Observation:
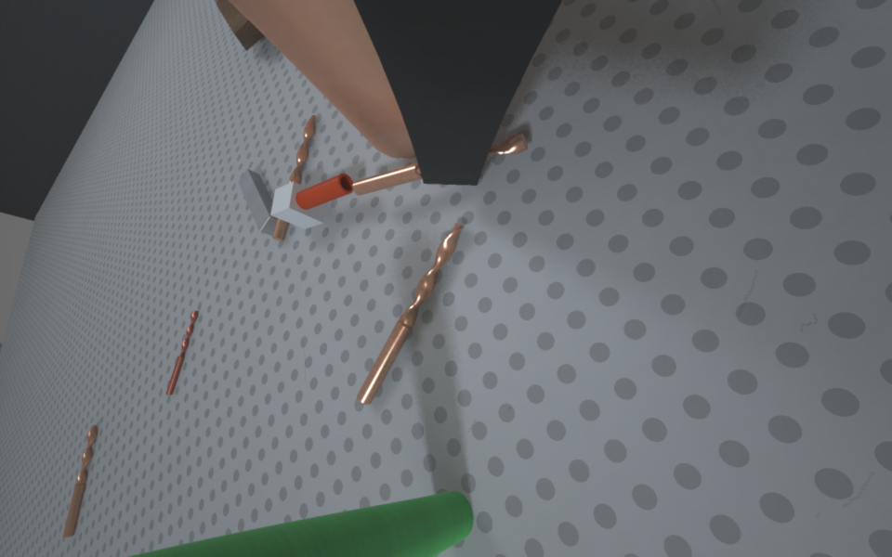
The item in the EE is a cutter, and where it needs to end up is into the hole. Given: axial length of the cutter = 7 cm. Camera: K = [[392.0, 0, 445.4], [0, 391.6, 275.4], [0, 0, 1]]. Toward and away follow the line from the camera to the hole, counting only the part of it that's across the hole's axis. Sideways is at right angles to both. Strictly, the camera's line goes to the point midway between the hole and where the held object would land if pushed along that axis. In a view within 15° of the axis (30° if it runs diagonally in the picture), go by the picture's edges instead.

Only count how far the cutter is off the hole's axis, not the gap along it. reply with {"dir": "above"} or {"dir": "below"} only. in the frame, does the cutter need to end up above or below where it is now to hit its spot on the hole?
{"dir": "above"}
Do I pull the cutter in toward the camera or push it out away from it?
Push it out away from the camera, 4.5 mm.
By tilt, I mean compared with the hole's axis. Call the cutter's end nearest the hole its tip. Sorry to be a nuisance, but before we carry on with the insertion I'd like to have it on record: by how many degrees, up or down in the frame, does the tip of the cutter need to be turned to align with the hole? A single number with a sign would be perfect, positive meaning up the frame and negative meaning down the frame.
-4°
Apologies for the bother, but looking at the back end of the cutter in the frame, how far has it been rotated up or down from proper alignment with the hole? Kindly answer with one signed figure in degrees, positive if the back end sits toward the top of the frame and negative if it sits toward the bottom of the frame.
-4°
